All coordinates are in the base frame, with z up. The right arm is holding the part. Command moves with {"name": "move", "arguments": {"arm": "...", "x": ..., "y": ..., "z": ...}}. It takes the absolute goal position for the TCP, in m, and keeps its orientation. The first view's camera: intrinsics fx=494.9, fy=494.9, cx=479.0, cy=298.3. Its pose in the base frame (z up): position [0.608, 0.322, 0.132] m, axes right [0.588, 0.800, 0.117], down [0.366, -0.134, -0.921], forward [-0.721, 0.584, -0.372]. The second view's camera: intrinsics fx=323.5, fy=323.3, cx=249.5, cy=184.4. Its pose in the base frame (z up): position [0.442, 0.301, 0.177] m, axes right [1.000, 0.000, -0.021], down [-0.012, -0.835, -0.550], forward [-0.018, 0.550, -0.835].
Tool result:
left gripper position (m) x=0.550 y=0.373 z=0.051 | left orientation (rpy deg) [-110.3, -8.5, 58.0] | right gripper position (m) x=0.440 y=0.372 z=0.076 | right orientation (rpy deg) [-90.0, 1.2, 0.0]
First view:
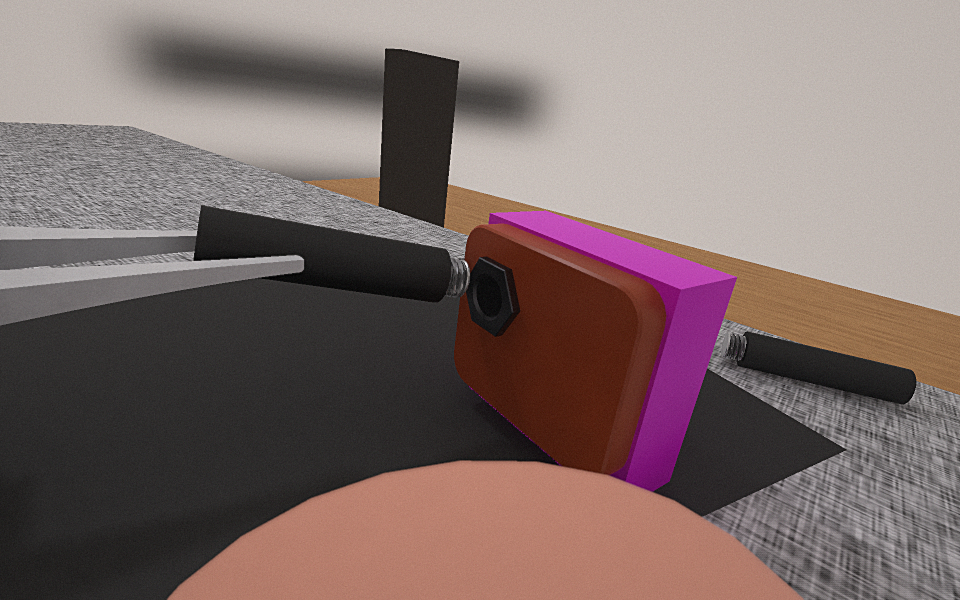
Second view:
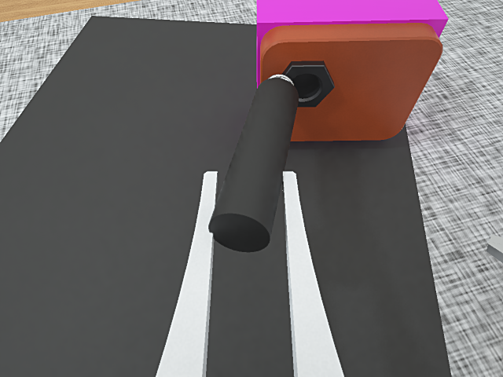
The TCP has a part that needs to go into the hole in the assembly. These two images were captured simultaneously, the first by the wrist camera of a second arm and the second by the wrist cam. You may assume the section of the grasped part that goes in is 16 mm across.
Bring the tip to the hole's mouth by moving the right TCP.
{"name": "move", "arguments": {"arm": "right", "x": 0.454, "y": 0.375, "z": 0.073}}

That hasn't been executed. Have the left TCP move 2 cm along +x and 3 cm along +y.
{"name": "move", "arguments": {"arm": "left", "x": 0.570, "y": 0.403, "z": 0.051}}
